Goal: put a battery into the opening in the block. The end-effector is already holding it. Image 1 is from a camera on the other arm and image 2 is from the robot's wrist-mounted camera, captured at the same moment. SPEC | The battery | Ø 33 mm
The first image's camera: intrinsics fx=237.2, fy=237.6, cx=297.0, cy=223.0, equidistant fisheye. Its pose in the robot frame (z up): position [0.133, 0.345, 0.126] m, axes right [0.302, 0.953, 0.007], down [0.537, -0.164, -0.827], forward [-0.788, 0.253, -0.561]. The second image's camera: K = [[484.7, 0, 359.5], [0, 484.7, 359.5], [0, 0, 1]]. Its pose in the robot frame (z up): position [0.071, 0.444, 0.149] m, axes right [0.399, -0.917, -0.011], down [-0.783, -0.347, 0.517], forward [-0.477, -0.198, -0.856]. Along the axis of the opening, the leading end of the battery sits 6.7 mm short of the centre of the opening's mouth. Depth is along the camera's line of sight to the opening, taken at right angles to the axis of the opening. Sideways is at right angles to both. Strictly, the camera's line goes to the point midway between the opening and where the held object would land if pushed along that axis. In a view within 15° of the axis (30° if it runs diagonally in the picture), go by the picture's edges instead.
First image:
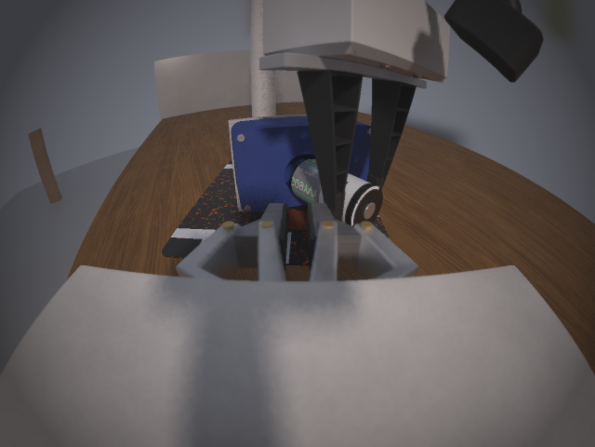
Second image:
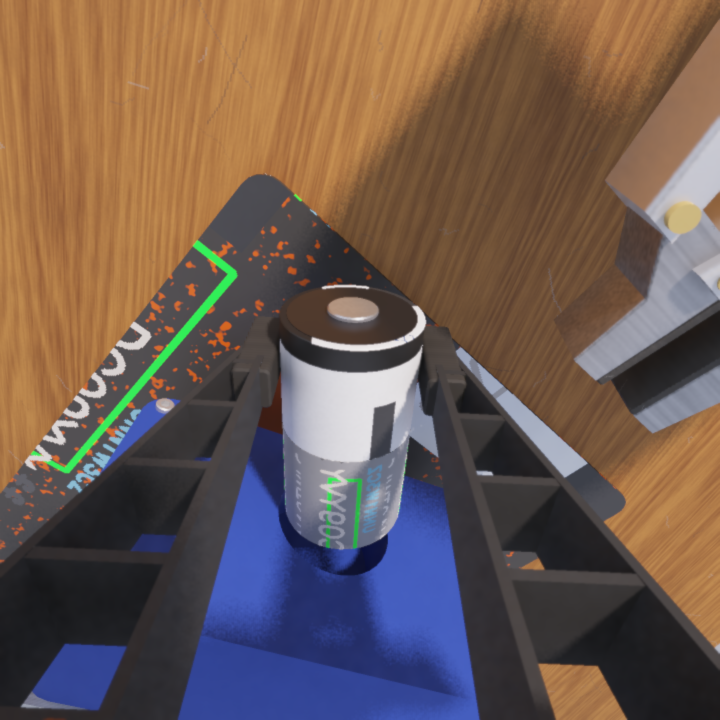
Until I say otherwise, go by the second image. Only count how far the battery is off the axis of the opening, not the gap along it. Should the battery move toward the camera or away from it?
toward

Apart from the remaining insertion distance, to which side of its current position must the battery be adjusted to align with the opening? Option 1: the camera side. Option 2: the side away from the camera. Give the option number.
1

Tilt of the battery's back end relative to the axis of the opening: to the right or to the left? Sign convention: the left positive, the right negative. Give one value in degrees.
19

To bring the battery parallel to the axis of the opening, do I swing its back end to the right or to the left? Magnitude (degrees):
Right, 19 degrees
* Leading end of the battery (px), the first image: (307, 178)
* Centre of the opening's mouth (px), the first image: (304, 174)
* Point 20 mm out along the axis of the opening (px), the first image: (313, 183)
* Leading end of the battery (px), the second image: (342, 502)
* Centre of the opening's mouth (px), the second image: (334, 520)
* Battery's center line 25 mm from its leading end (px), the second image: (346, 435)
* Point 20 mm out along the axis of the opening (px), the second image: (362, 475)
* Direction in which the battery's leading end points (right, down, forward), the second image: [-0.06, 0.85, 0.52]
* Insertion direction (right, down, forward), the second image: [-0.40, 0.78, 0.48]
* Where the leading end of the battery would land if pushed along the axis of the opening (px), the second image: (334, 516)
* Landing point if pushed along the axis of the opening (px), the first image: (305, 175)

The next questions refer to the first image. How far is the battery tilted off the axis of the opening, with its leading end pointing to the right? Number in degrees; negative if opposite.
-20

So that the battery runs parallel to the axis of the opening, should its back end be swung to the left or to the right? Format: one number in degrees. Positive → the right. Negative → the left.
-20
